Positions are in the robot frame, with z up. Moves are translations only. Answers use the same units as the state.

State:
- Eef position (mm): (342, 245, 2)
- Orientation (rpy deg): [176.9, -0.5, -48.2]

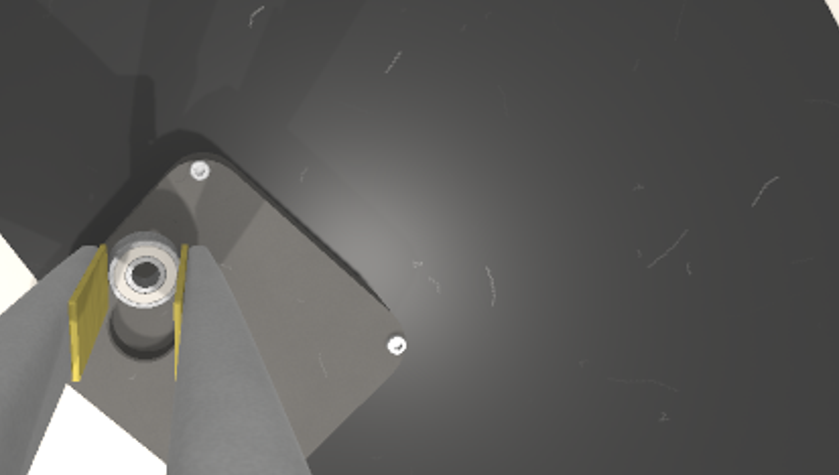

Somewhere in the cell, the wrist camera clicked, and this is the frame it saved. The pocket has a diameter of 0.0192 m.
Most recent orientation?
[176.9, -0.5, -48.2]

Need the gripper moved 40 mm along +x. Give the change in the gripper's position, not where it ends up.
(40, 0, 0)
